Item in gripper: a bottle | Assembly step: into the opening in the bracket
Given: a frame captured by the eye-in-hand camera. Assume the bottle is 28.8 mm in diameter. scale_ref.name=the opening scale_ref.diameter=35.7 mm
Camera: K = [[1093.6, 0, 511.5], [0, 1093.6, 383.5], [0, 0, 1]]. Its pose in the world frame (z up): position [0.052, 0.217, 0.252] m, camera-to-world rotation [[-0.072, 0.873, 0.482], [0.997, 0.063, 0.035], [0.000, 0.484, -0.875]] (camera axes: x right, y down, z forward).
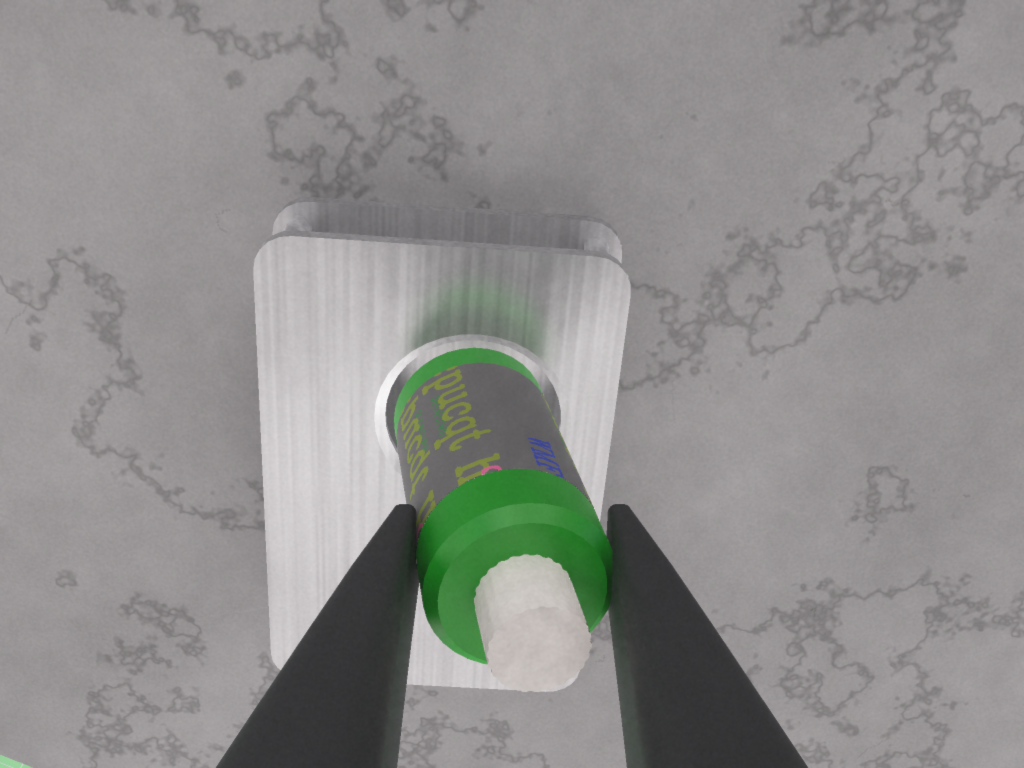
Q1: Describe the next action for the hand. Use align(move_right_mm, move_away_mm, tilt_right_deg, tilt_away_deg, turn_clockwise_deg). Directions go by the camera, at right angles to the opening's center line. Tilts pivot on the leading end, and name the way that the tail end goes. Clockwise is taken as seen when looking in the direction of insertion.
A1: align(0.9, 7.9, -10, 4, 0)

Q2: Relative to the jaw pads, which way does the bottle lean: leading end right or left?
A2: left

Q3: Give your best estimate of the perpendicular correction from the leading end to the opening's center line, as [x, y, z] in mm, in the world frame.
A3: [7.9, 0.9, 0.0]

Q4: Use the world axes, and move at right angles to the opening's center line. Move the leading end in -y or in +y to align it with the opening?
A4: +y

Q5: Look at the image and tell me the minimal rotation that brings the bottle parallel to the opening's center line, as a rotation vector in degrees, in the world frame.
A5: [10, 4, 0]

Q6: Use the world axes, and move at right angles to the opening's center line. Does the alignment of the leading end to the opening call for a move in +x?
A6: yes

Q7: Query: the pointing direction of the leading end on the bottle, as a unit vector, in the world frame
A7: [0.06, -0.17, -0.98]
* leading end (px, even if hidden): (468, 412)
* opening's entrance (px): (472, 422)
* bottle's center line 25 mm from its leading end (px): (488, 479)
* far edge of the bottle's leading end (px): (465, 468)
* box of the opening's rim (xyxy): [385, 343, 561, 495]
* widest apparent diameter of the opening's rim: 176 px
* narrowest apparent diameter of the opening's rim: 151 px
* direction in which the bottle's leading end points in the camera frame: [-0.17, -0.43, 0.89]
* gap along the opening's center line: 0.010 m
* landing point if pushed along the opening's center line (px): (470, 388)
